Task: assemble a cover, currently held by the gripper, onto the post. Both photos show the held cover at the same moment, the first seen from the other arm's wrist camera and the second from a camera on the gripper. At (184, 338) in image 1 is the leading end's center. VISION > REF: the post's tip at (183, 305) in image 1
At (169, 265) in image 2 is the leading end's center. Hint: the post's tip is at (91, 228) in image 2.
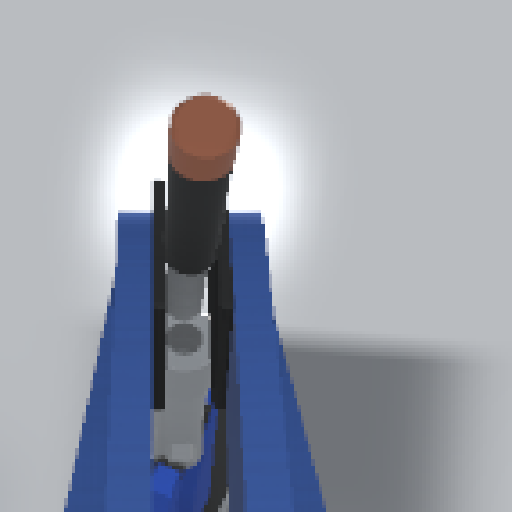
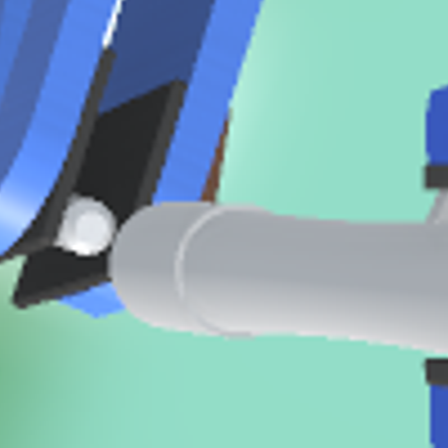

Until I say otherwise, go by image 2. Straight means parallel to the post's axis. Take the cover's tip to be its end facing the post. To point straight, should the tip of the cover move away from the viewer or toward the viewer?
away
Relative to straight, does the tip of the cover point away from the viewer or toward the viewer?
toward
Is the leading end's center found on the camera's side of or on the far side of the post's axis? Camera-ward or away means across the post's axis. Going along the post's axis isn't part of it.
far side
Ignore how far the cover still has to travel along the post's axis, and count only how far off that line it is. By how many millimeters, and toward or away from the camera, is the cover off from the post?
1 mm away from the camera.
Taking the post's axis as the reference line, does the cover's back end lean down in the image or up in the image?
up
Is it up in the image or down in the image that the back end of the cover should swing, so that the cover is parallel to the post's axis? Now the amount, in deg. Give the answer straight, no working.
6.1 deg down
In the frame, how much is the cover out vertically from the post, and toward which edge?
1 mm, toward the bottom edge
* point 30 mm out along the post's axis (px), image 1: (175, 366)
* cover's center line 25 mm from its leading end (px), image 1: (180, 396)
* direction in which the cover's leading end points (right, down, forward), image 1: [0.00, -0.62, -0.79]
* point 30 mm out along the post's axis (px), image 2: (221, 270)
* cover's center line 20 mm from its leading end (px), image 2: (284, 274)
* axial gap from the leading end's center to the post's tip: 18 mm
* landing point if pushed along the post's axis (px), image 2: (96, 240)
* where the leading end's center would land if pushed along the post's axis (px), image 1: (189, 300)
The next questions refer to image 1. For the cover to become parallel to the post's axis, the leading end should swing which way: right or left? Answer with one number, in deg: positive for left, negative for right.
-1.8
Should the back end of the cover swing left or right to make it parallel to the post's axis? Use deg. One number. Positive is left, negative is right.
+1.8
